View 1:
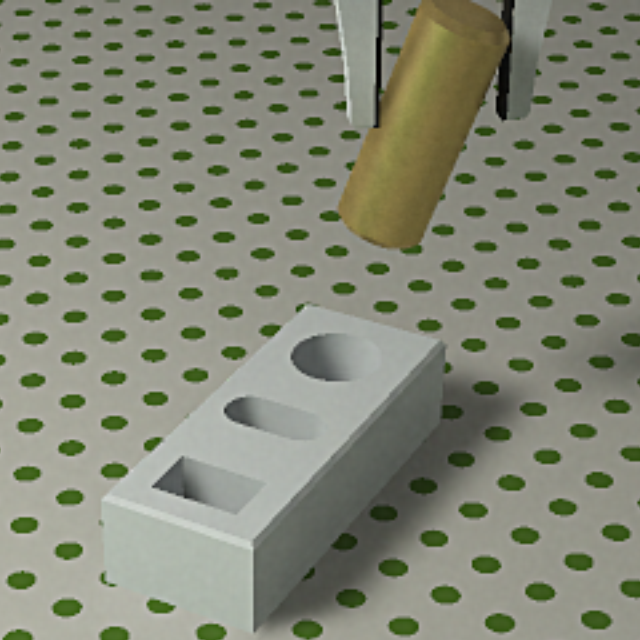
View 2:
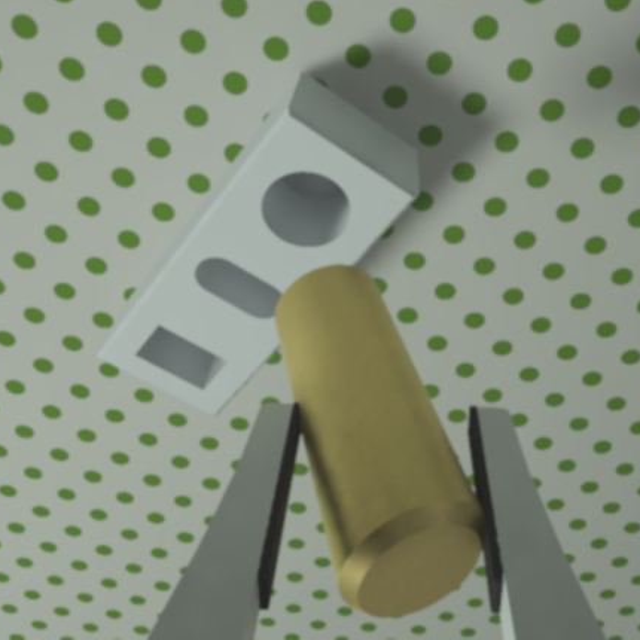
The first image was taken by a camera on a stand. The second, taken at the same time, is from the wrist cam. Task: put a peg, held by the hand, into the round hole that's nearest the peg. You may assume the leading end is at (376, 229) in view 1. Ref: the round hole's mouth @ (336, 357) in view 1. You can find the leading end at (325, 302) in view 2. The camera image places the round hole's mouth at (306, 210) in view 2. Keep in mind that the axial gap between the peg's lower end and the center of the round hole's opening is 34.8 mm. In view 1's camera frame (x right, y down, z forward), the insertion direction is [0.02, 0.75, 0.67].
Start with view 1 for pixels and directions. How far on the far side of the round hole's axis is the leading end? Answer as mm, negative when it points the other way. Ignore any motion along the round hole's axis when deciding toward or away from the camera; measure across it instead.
2.0

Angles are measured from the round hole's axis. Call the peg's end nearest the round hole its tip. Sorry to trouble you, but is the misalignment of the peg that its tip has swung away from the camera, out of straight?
No

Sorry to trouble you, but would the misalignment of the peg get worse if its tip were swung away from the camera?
No

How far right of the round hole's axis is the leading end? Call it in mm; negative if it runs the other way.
8.6

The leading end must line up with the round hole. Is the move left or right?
Left

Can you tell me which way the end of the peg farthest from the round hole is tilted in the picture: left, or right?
Right

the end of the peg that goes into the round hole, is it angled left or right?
left
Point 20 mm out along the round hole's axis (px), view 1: (339, 286)
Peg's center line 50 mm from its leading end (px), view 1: (458, 36)
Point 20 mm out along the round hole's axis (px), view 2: (294, 258)
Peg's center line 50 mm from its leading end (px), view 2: (407, 532)
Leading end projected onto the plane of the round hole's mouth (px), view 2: (340, 209)
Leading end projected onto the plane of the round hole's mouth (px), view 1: (370, 353)

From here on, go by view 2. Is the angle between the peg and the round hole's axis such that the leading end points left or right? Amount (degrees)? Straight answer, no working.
Left, 19 degrees

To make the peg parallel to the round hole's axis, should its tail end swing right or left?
Left
